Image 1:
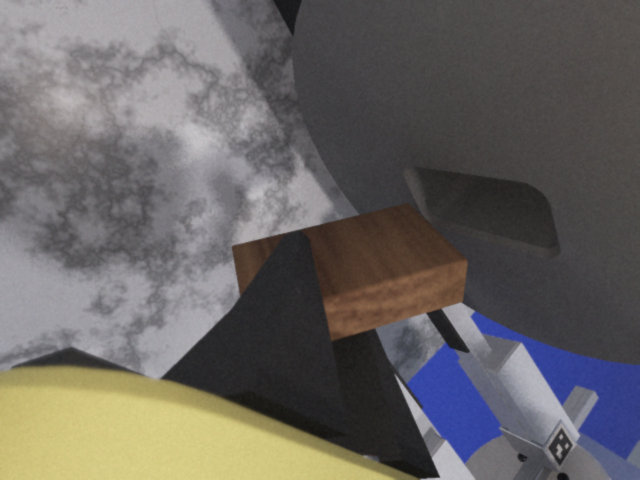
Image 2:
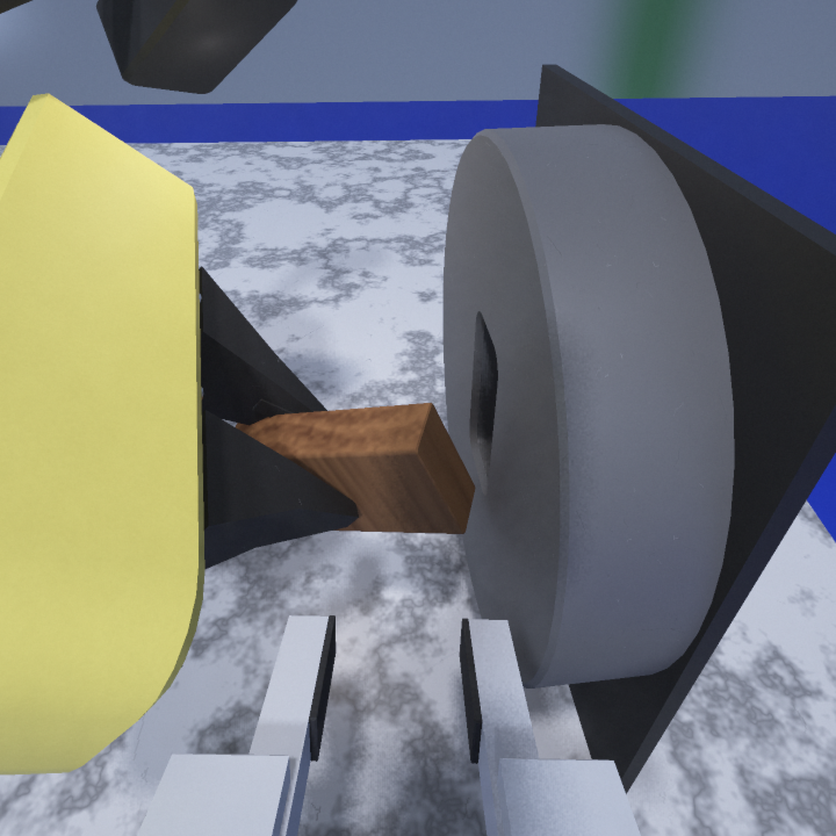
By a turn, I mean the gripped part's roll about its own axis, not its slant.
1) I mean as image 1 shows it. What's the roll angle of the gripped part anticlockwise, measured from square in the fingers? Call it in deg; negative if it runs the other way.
9

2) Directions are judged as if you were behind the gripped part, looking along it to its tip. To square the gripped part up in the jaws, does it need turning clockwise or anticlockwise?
Clockwise
